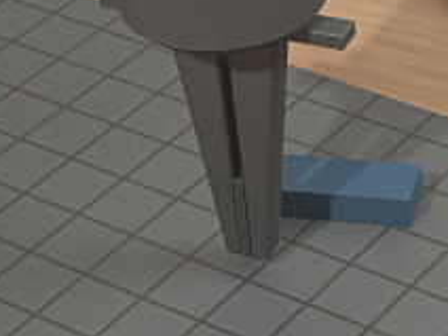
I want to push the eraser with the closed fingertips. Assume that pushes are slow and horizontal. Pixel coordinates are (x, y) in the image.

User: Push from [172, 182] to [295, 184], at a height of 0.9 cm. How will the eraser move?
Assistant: It slides along with almost no turn.
